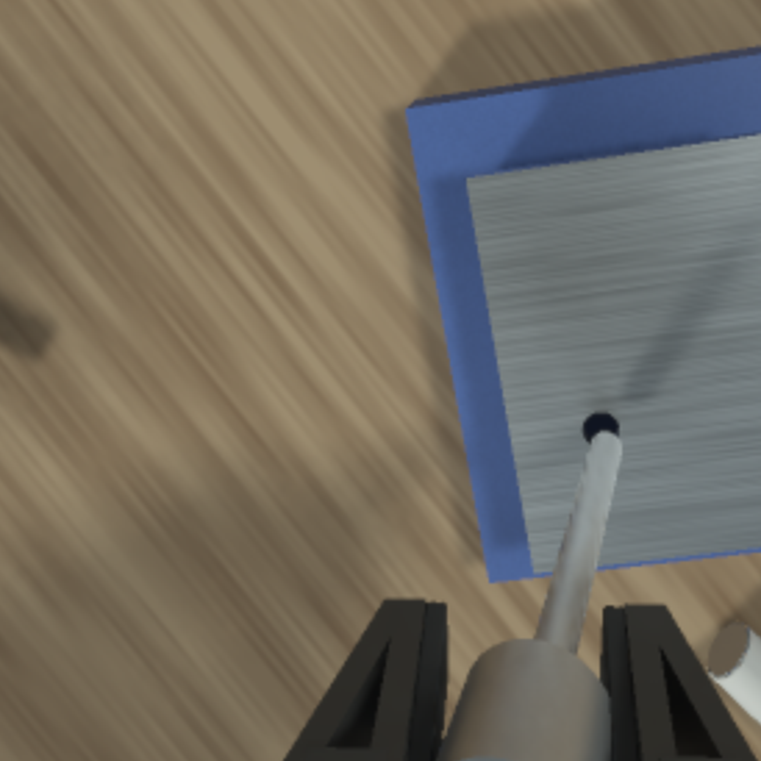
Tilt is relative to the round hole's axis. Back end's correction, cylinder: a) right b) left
a
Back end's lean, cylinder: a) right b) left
b
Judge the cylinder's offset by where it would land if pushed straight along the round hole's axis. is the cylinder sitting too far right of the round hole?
yes
